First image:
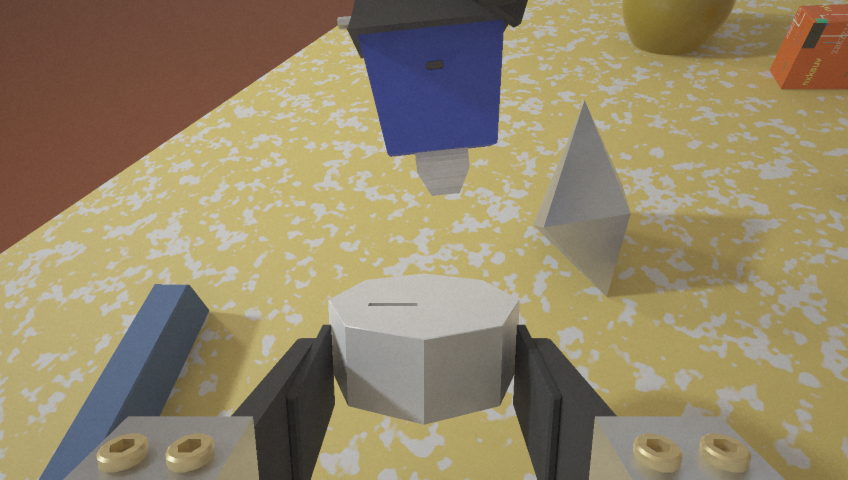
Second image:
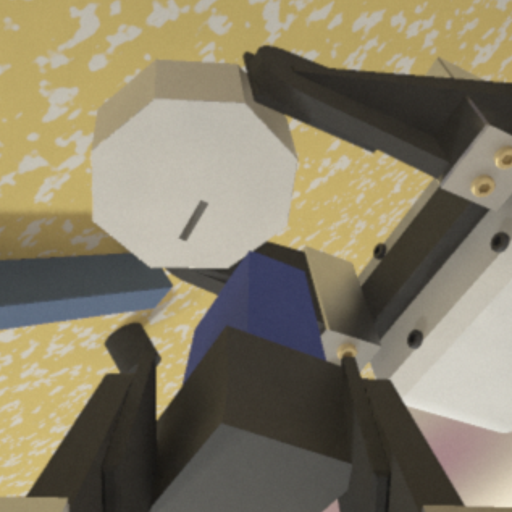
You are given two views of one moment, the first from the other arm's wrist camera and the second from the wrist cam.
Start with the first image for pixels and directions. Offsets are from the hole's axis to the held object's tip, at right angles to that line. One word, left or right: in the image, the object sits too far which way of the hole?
right

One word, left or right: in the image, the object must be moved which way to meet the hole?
left

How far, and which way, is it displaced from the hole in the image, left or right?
11.7 mm right

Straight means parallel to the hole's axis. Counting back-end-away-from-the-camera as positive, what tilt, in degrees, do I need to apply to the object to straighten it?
-4 degrees

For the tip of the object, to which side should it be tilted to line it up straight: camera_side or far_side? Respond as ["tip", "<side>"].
["tip", "far_side"]

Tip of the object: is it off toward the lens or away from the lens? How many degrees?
Toward the lens, 4°

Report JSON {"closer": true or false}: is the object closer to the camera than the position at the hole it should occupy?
{"closer": true}

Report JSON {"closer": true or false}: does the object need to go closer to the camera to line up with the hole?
{"closer": false}

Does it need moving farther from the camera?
Yes.

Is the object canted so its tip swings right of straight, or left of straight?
Right

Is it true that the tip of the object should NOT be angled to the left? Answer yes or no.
no
